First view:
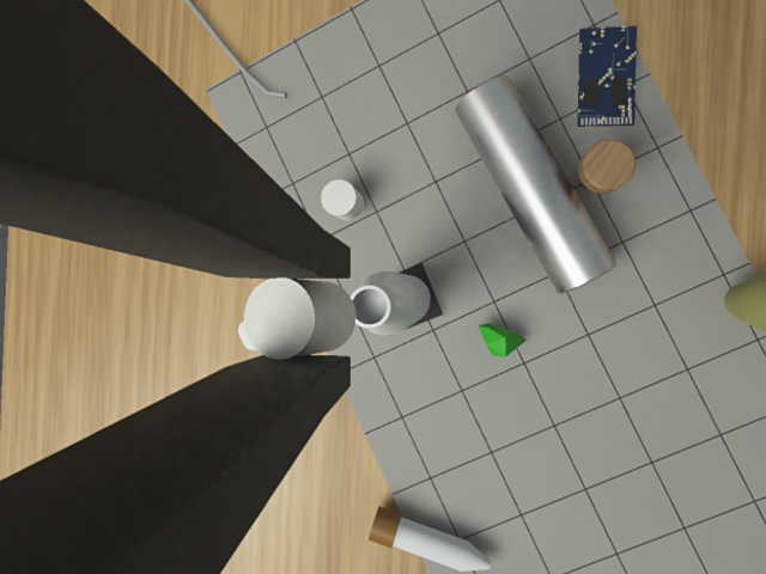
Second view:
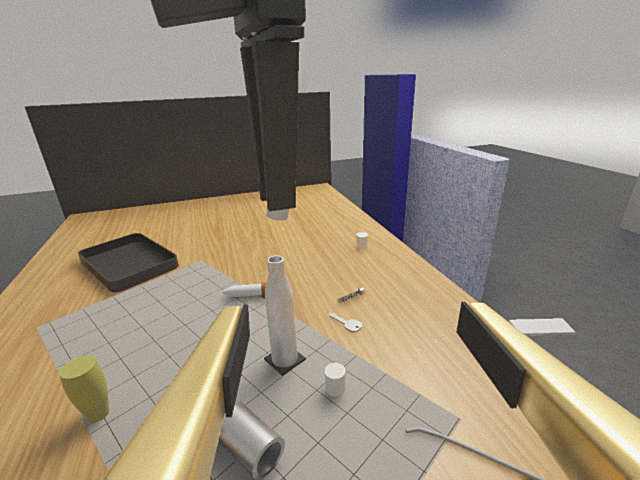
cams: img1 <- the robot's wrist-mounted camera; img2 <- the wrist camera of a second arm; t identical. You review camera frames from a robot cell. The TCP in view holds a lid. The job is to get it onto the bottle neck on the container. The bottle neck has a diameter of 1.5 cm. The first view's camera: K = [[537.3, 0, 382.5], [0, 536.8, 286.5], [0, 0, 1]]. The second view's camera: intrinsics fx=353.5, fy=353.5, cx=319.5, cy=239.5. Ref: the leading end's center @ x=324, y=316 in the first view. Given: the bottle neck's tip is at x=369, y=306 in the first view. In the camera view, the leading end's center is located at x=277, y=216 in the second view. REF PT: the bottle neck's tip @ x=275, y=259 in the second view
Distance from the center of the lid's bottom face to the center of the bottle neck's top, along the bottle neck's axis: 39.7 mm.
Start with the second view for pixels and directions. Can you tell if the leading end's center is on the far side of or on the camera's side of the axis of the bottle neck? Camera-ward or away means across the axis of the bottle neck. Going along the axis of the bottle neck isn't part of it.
Far side
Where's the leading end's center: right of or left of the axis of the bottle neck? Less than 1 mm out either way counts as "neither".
Right
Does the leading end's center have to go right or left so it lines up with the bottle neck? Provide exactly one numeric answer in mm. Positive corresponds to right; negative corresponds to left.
-4.7
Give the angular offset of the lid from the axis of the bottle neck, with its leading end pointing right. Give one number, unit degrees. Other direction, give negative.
-13
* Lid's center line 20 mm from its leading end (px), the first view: x=284, y=317
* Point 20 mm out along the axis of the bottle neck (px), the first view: x=357, y=309
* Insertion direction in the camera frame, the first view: [0.15, 0.00, 0.99]
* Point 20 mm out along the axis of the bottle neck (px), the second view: x=273, y=239
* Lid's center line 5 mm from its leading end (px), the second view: x=277, y=211
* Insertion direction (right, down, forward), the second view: [0.03, 0.90, 0.43]
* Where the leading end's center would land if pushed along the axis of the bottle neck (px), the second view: x=280, y=257
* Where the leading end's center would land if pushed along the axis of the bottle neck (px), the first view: x=354, y=310
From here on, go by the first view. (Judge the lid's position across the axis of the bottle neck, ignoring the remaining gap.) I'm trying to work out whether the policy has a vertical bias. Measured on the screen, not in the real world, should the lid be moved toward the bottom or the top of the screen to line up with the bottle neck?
Top
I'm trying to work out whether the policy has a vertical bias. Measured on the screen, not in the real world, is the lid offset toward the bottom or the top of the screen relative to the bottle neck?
Bottom
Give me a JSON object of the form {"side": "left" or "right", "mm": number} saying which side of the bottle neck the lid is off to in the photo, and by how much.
{"side": "left", "mm": 5.1}
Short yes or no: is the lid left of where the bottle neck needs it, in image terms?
Yes
